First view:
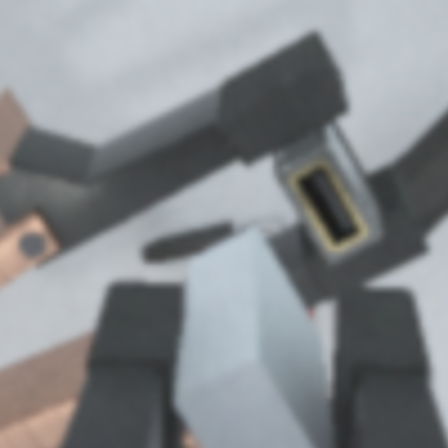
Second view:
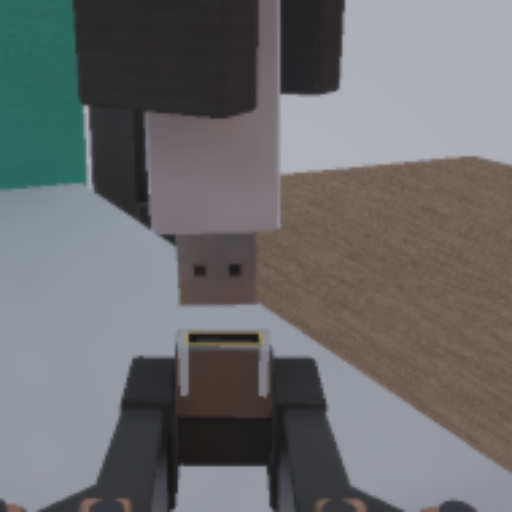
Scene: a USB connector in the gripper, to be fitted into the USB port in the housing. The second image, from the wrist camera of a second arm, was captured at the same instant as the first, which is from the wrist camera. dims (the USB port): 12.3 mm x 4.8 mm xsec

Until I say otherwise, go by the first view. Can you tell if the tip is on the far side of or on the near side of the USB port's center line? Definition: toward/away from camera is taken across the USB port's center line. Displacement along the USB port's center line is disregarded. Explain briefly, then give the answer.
The first view: tip at [256, 268], USB port at [328, 206]
The second view: tip at [218, 301], USB port at [224, 338]
Let g be the gap along the axis, d the offset away from the first view's camera, and s the offset to the right in the first view
s ≈ -10.4 mm
In the first view it looks 7.4 mm out along the axis: 0.36 g + 0.93 d + 0.07 s = 7.4
In the second view it looks 5.8 mm out along the axis: 0.91 g - 0.19 d + 0.36 s = 5.8
Solving: g = 11.4 mm, d = 4.3 mm
Answer: Far side

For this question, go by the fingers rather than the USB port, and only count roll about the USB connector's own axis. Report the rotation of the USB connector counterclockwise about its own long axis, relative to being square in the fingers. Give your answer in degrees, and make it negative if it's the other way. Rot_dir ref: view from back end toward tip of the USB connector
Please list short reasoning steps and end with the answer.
Across its tip, its midline runs from [242, 275] to [270, 260]
Square in the fingers, that would run from [240, 267] to [273, 268]
So it's rolled about 31° counterclockwise
Answer: 31

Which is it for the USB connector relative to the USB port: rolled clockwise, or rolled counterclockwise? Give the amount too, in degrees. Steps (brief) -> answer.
Across its tip, its midline runs from [242, 275] to [270, 260]
Matched to the USB port, that would run from [242, 275] to [270, 260]
So it's rolled about 0°
Answer: 0°

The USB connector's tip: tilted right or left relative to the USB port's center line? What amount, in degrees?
1° left

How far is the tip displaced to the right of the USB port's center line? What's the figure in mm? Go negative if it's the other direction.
-10.4

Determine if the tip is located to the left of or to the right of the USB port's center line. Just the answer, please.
Left

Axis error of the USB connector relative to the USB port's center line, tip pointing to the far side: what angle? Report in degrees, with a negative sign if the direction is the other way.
3

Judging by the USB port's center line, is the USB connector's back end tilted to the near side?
Yes

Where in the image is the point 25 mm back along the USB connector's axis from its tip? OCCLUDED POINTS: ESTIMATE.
[257, 342]

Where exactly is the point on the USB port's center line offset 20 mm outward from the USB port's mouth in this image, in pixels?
[334, 261]

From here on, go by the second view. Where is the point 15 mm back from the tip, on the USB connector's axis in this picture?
[215, 205]

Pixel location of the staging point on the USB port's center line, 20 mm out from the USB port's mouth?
[224, 227]

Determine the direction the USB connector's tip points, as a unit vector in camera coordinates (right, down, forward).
[0.03, 0.93, 0.35]

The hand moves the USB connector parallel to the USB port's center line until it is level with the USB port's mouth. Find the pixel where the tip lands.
[218, 366]

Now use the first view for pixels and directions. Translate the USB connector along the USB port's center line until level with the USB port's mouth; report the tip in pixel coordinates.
[257, 237]

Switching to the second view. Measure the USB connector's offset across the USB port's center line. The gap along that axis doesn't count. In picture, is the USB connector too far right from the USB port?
No

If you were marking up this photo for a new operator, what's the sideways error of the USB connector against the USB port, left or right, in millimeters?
Left, 0.9 mm
